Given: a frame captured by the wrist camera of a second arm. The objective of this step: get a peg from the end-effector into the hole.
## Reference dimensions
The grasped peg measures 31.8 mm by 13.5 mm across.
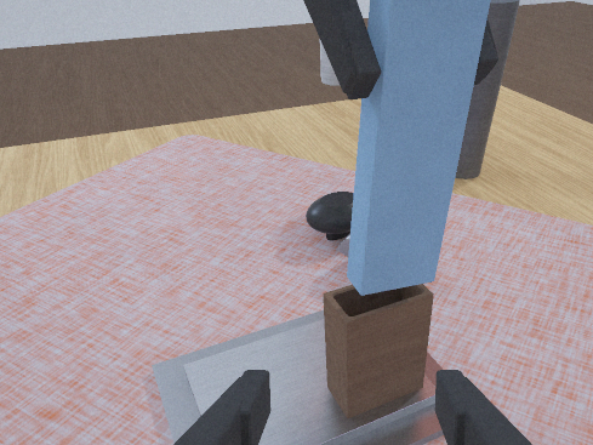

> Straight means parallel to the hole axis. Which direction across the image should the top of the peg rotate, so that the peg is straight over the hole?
Left
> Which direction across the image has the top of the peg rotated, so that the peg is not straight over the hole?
Right
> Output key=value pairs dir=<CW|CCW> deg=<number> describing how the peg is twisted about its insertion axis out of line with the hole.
dir=CW deg=4
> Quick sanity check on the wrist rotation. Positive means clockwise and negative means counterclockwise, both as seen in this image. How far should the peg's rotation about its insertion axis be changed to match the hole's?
-4°
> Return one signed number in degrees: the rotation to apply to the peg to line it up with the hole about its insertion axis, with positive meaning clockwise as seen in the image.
-4
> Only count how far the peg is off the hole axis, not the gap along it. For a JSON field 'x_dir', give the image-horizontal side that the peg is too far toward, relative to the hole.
right
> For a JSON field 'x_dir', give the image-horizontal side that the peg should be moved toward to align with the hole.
left
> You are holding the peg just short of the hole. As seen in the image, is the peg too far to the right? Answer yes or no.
Yes
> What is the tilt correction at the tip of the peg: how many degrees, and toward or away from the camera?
3° away from the camera
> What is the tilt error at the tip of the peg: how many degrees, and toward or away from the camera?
3° toward the camera
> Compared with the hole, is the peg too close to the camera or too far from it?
Too close
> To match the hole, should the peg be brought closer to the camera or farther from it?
Farther
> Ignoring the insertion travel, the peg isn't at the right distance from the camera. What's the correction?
Move it farther from the camera.
